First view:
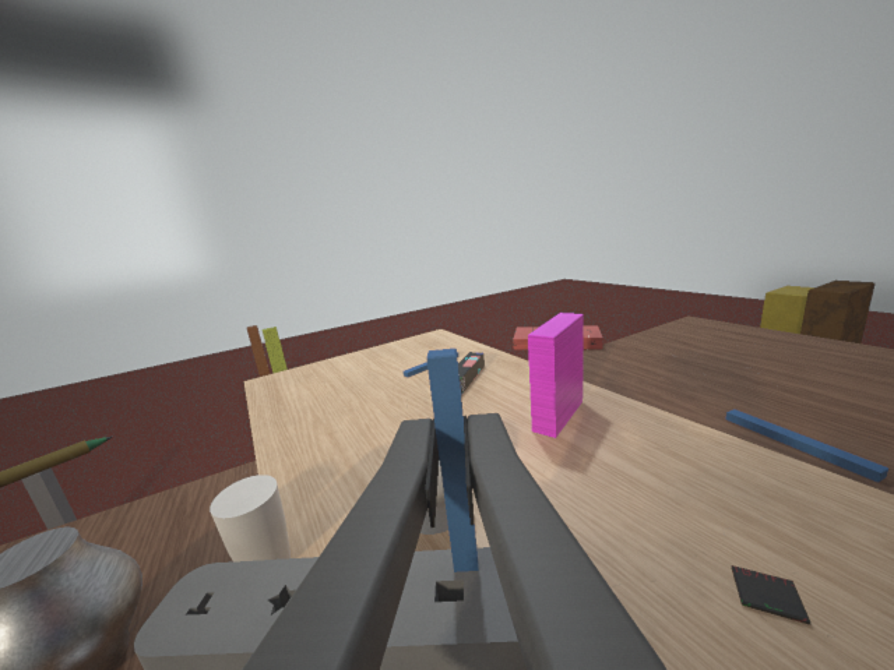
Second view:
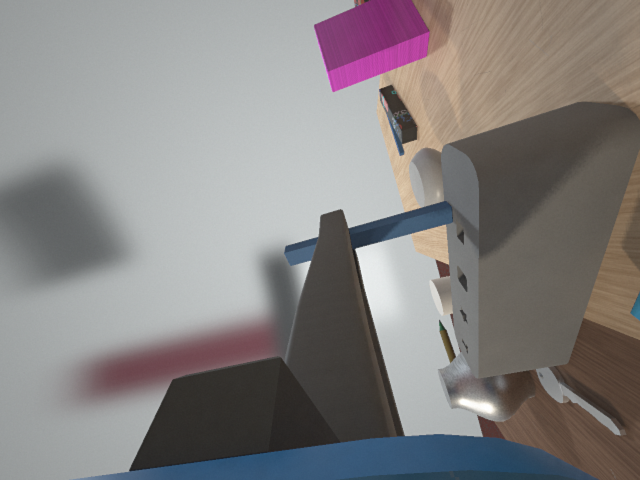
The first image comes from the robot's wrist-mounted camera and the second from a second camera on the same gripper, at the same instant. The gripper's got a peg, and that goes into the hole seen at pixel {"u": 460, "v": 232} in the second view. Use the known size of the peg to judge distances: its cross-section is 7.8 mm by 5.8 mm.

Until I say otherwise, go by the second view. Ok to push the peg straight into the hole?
No. Move the peg 9.3 mm toward the bottom of the picture and 3.8 mm nearer to the camera. Then slide it straight in.

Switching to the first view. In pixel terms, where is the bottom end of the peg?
(466, 564)

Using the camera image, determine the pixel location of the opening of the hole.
(449, 590)

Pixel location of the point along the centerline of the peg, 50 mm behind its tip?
(450, 428)

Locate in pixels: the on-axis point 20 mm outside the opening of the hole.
(442, 538)

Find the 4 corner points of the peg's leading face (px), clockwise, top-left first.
(454, 557), (477, 555), (478, 571), (454, 573)

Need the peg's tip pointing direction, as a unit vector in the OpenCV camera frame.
[0.10, 0.95, 0.29]

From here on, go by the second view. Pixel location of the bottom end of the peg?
(450, 211)

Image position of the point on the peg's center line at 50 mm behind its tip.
(335, 243)

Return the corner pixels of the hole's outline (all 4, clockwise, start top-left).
(456, 219), (463, 227), (464, 245), (456, 236)

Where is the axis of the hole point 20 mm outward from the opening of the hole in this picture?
(409, 245)

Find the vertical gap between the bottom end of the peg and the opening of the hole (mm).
0.1 mm

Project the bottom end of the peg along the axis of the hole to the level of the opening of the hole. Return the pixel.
(450, 211)

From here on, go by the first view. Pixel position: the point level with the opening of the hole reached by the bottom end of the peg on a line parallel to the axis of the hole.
(466, 564)

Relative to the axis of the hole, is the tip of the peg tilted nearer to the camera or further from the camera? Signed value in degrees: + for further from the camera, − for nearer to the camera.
0
